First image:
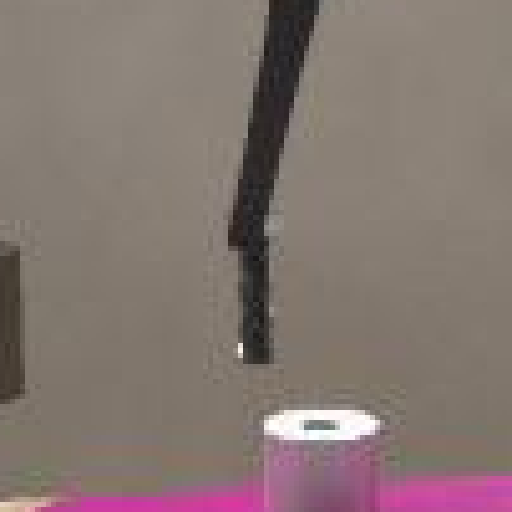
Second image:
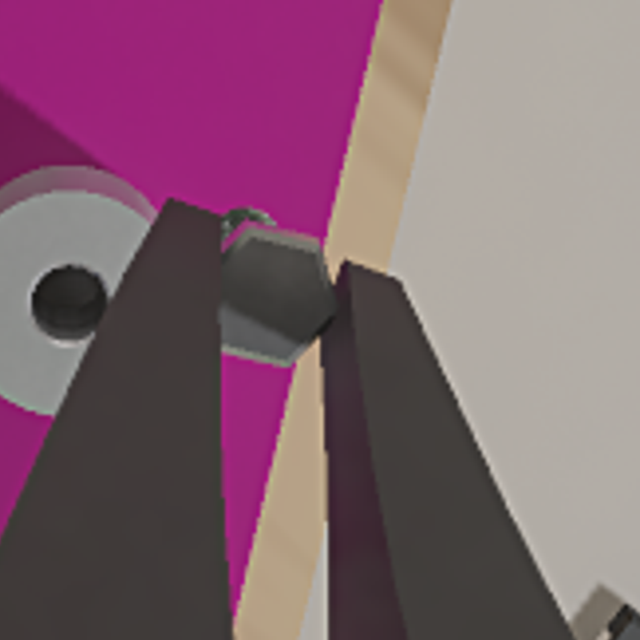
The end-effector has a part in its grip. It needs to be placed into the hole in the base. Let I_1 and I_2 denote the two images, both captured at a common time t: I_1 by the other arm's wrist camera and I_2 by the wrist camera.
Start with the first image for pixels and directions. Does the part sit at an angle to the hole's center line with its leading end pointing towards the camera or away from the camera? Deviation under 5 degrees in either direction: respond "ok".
ok

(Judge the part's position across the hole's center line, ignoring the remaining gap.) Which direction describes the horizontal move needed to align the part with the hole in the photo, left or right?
Right

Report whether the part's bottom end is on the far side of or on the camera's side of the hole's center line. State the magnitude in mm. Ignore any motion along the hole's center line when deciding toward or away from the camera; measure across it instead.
Far side, 9.5 mm
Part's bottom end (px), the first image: (256, 361)
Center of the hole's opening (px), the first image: (320, 424)
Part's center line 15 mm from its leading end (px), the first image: (254, 258)
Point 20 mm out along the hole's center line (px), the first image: (318, 284)
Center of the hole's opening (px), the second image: (69, 304)
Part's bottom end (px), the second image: (244, 241)
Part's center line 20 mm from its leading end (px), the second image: (266, 291)
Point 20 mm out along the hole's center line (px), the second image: (72, 360)
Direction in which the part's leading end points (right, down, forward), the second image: [-0.06, -0.09, 0.99]
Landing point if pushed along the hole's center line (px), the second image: (236, 226)
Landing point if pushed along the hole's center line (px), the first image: (256, 407)
